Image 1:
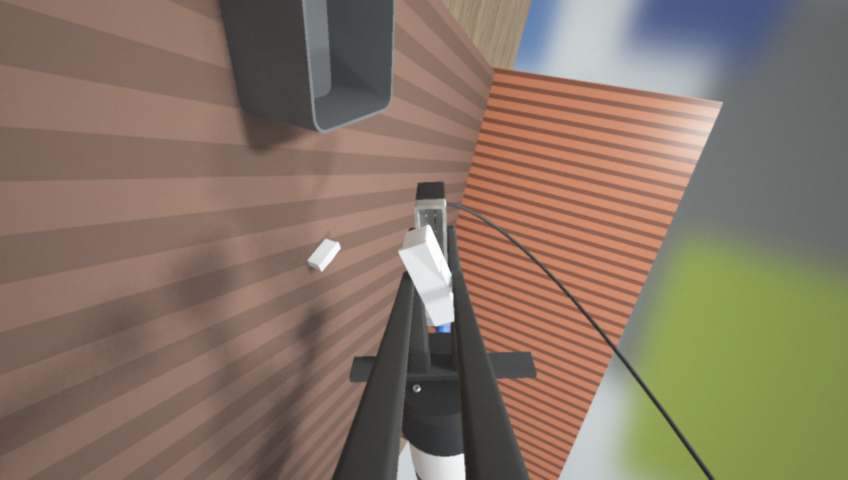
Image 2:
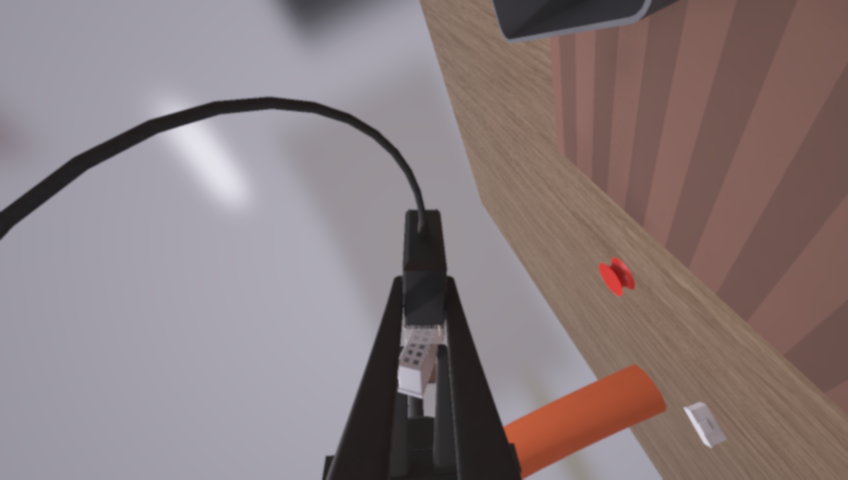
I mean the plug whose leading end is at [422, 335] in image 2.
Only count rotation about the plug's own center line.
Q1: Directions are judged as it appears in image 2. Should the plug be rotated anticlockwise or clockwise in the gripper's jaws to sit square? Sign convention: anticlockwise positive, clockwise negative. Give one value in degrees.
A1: 22
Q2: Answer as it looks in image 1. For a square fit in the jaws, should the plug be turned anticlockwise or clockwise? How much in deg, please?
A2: Clockwise, 22 deg
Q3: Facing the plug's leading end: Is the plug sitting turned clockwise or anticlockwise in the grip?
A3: Clockwise
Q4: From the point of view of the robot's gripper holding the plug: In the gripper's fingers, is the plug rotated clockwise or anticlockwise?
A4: Anticlockwise
